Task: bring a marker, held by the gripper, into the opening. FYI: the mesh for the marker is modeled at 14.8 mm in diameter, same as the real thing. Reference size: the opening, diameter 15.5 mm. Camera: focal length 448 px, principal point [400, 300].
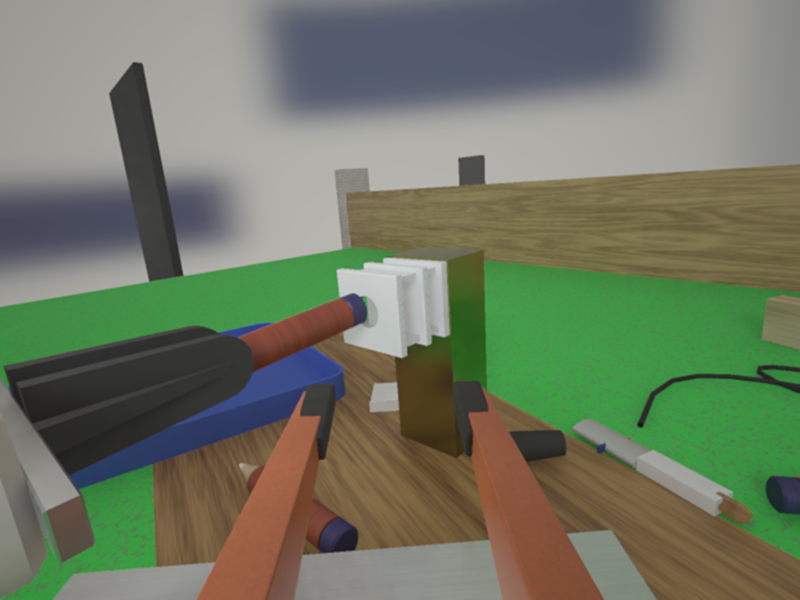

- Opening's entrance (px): [366, 312]
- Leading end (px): [358, 307]
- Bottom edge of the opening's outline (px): [371, 327]
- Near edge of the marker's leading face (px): [366, 304]
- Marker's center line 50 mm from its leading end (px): [260, 348]
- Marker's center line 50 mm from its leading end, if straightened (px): [262, 339]
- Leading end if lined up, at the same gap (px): [361, 313]
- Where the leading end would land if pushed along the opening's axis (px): [363, 305]
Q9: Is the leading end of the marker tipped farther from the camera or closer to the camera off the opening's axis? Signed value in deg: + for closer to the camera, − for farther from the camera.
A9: 6.1
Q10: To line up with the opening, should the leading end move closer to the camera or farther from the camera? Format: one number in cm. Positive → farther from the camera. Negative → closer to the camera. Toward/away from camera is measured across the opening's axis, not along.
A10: -0.06
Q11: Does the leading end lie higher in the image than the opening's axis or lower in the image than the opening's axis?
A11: Higher
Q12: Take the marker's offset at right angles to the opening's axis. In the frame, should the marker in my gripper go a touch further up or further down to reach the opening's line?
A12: down
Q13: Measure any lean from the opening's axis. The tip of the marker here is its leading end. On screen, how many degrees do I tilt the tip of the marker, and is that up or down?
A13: 3.7°, down
